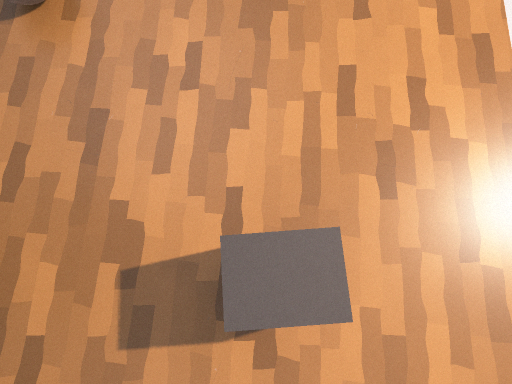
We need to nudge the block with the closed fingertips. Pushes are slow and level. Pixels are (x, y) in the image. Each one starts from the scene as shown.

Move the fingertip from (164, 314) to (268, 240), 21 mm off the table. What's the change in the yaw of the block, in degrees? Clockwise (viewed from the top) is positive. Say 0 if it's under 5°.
32

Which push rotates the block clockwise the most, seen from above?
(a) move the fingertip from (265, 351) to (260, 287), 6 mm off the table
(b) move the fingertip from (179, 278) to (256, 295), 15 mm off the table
(a)

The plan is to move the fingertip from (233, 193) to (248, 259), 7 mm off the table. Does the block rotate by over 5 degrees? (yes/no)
yes

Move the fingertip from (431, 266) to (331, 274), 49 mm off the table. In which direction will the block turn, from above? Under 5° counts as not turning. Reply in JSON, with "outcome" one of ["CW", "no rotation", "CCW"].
{"outcome": "no rotation"}

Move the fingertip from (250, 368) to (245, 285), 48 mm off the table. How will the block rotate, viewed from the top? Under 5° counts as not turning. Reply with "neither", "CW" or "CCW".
CW

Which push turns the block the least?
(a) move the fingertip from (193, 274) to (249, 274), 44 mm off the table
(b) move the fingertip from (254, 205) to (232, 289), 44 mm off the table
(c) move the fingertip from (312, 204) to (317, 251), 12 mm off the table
(a)
